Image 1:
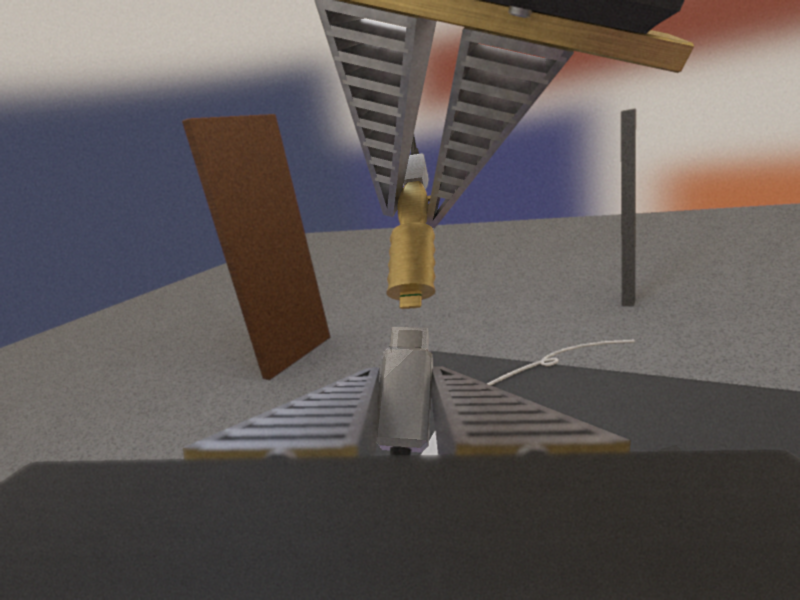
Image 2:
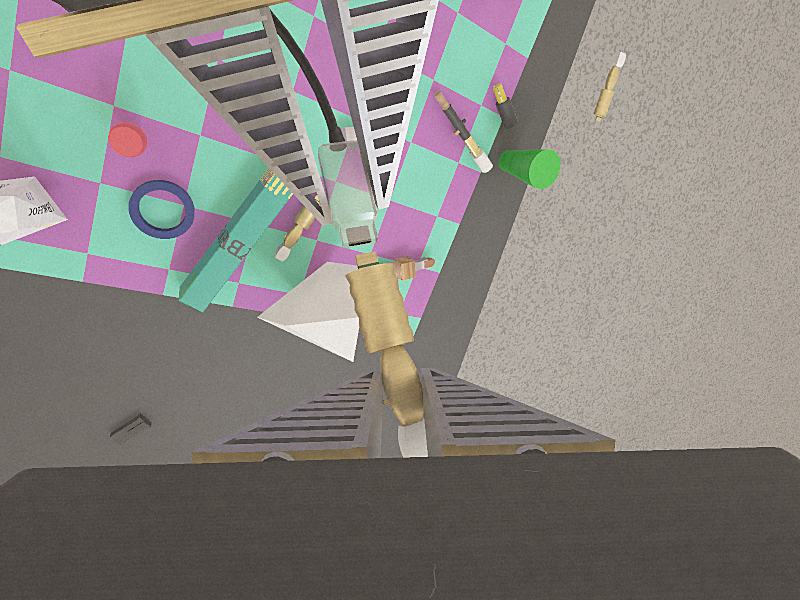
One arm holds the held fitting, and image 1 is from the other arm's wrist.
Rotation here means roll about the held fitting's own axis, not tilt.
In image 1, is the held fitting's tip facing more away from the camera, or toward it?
toward
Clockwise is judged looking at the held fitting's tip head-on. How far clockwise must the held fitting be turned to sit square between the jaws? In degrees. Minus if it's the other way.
+15
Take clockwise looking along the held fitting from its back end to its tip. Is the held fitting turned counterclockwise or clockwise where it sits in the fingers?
clockwise
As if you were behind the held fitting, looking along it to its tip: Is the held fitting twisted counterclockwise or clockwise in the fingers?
clockwise
